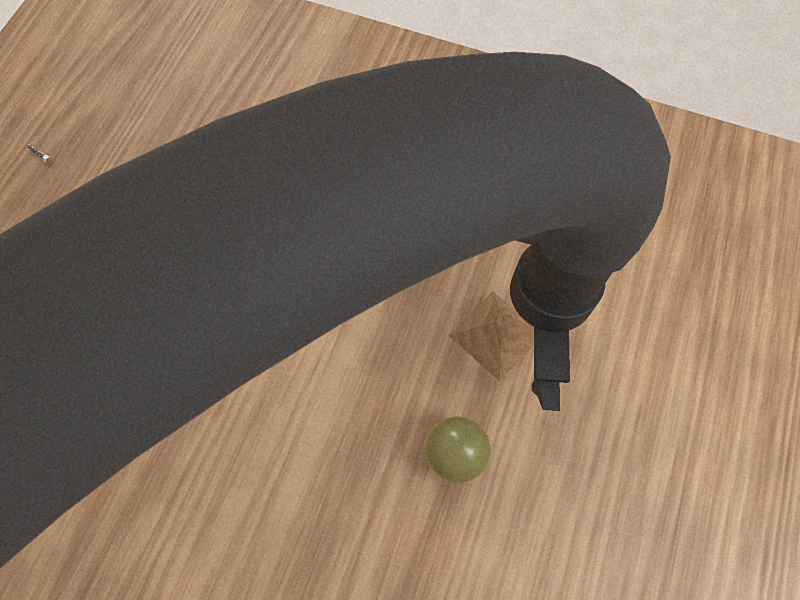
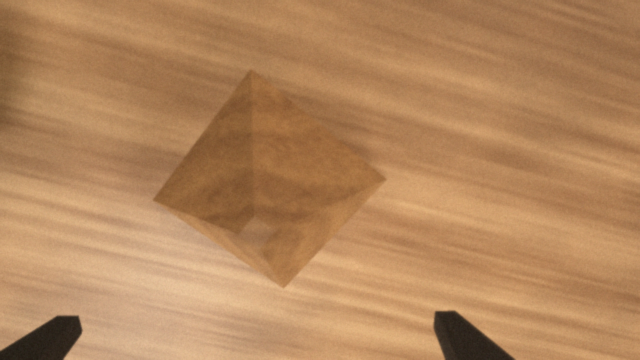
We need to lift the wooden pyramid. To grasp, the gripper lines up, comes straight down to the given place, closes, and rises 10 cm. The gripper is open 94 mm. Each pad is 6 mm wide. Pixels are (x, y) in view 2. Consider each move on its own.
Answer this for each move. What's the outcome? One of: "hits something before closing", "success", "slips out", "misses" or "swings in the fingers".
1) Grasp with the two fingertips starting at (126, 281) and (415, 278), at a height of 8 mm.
slips out
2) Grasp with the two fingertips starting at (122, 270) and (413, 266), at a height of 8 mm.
slips out
